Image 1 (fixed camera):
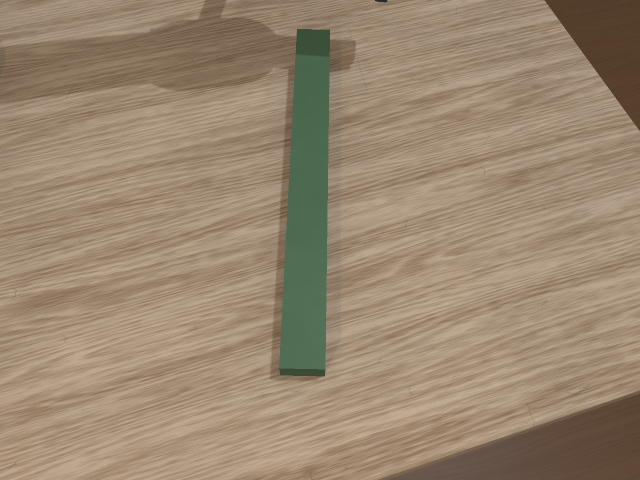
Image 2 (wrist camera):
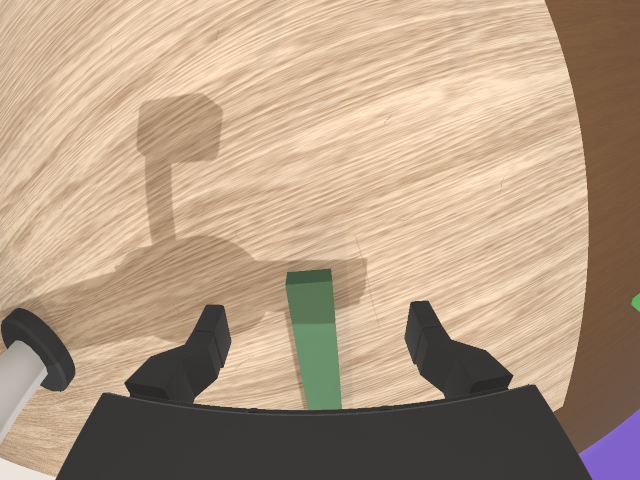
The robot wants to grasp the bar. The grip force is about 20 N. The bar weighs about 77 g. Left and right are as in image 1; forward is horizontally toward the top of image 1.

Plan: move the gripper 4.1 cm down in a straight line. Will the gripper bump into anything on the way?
No
